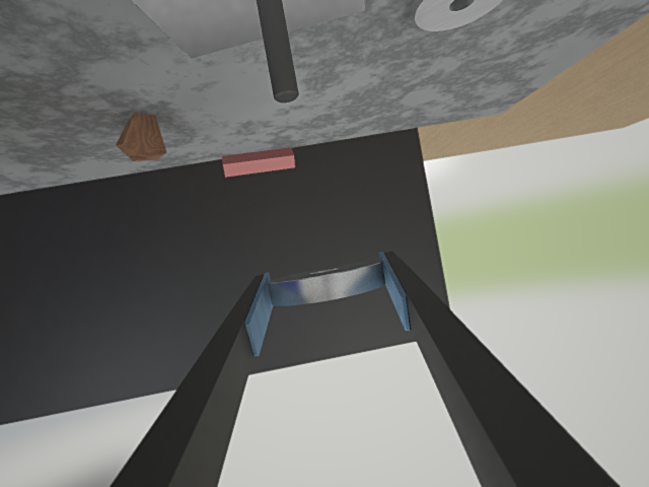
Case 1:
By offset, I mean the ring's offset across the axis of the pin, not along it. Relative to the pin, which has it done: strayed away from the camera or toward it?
toward
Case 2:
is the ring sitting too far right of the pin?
yes
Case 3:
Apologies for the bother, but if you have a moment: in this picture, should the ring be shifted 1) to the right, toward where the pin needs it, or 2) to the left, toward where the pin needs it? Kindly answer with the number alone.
2
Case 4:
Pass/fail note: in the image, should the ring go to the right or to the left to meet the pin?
To the left
